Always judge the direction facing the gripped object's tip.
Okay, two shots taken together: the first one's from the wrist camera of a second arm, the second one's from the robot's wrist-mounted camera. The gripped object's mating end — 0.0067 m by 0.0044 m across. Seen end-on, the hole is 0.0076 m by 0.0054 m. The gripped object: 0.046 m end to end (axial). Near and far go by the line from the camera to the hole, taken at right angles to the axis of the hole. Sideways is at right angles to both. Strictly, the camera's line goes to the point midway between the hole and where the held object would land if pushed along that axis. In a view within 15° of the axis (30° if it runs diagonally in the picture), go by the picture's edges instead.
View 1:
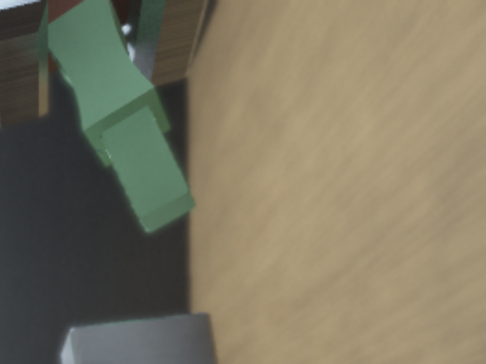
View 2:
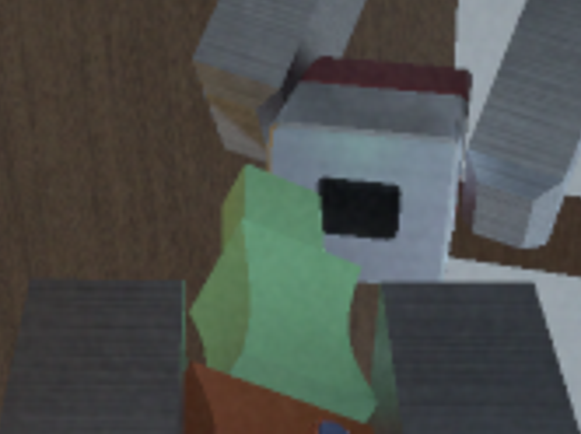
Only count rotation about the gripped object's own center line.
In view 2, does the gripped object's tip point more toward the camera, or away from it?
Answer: Away
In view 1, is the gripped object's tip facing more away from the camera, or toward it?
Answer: Toward
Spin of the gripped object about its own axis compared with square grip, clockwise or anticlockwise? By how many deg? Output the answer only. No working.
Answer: Anticlockwise, 25°
